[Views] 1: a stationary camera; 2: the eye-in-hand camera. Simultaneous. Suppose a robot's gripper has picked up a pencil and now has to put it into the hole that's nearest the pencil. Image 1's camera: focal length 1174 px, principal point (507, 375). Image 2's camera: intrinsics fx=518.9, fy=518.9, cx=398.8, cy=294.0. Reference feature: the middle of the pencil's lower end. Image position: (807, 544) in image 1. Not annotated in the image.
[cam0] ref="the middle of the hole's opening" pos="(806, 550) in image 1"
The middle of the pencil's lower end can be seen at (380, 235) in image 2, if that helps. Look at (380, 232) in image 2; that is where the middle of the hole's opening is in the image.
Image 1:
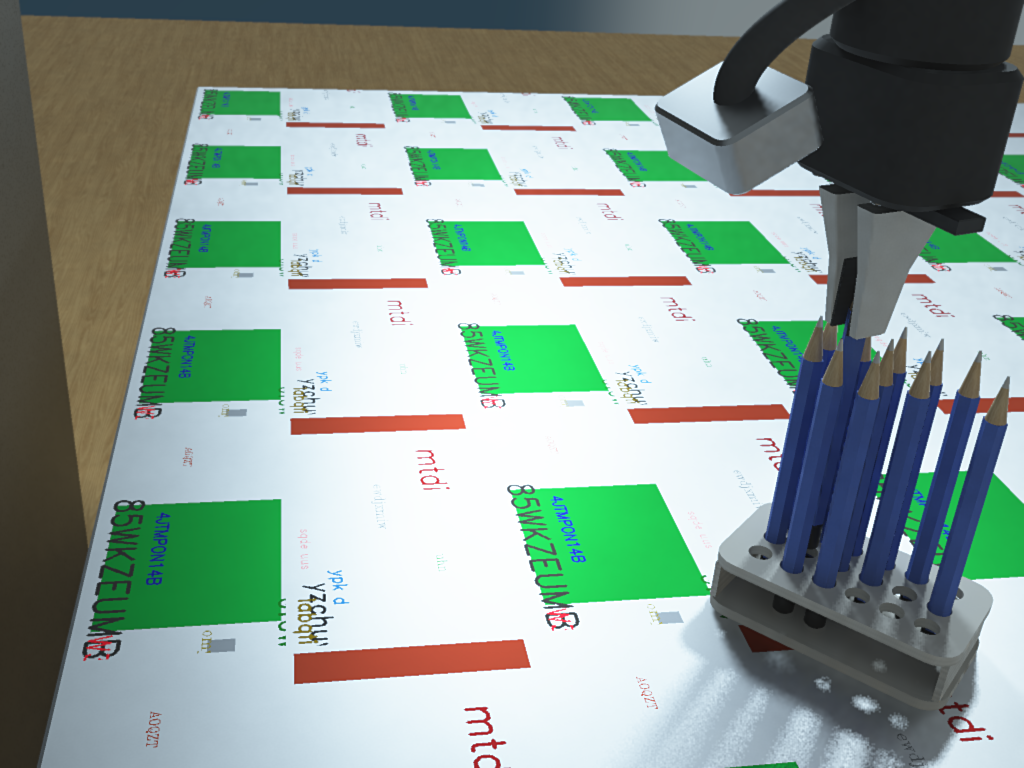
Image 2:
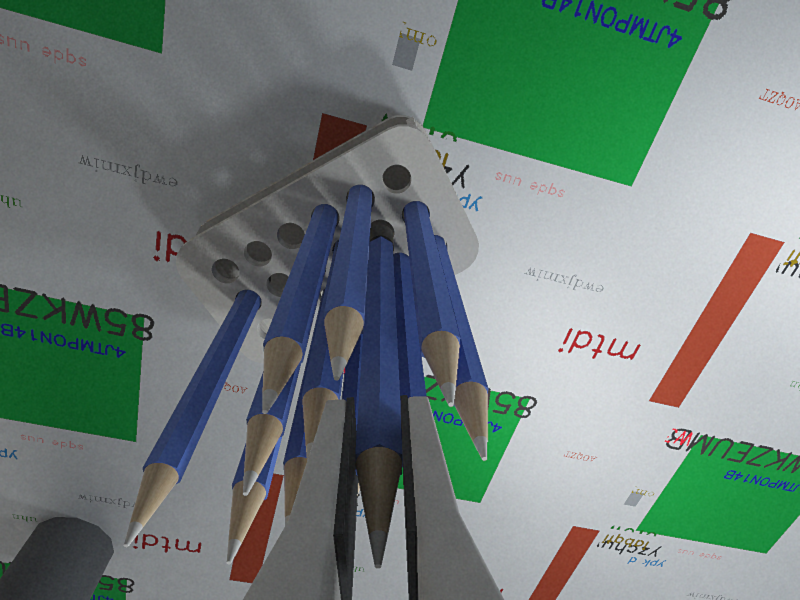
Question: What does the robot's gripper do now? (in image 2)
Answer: It's lined up and straight, so push it straight in.
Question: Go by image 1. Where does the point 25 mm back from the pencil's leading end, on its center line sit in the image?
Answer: (817, 499)
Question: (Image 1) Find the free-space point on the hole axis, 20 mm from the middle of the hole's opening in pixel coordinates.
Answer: (814, 515)
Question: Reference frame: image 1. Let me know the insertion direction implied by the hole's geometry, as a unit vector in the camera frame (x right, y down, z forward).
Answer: [-0.06, 0.88, 0.47]
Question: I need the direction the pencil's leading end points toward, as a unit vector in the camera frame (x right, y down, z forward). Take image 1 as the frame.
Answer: [-0.06, 0.88, 0.47]
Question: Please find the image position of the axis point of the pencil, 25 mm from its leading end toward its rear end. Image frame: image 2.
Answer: (380, 261)
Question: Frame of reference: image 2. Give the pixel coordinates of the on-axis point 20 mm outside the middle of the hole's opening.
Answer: (380, 252)
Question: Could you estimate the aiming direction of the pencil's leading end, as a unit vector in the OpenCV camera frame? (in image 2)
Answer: [-0.03, -0.45, 0.89]
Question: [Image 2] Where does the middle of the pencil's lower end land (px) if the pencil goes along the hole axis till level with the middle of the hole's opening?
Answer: (380, 232)
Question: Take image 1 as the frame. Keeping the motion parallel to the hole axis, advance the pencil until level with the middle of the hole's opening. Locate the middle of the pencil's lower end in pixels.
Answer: (805, 550)
